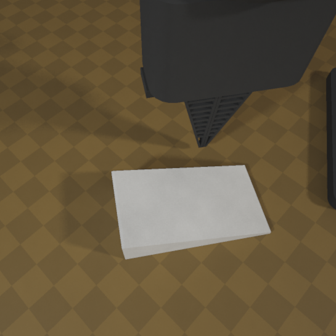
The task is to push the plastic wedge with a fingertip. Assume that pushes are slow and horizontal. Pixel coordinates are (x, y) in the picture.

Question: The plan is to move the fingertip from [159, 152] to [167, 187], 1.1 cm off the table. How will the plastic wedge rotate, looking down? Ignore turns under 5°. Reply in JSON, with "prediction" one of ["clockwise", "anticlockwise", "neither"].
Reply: {"prediction": "neither"}
